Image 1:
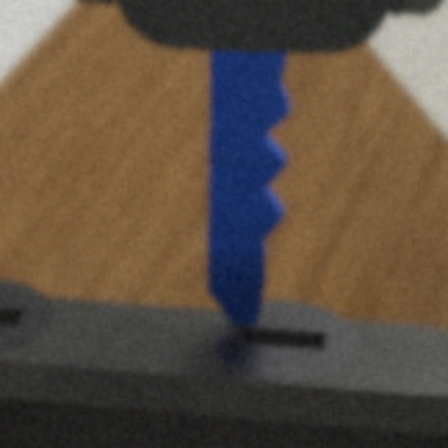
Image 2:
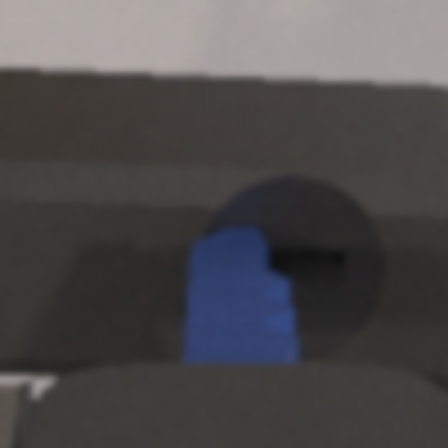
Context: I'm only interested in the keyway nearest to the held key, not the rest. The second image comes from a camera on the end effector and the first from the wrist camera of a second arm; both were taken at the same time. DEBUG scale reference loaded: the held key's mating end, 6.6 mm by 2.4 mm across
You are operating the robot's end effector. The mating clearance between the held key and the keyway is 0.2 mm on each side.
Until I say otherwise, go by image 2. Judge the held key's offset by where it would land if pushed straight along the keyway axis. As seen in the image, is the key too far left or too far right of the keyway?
Too far left

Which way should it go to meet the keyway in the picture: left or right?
Right

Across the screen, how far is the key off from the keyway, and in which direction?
3.2 mm to the left

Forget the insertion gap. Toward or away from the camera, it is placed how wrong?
Too much toward the camera
